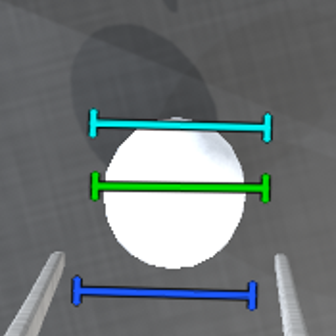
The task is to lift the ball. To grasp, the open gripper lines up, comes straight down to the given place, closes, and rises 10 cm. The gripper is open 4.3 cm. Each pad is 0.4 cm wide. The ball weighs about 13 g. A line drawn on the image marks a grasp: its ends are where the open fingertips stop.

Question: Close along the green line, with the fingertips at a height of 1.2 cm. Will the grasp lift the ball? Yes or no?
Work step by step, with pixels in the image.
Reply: Open fingertips: (95, 186) and (265, 188)
Way in: clear.
The fingers overlap it by 2.3 cm from their tips.
Width at the pads: 3.3 cm
Once gripped, the pads press on it head-on.
Weight: about 13 g
Center of mass: (174, 190), 0.1 cm horizontally from the middle of where it's gripped
The pads can hold that.
Answer: Yes
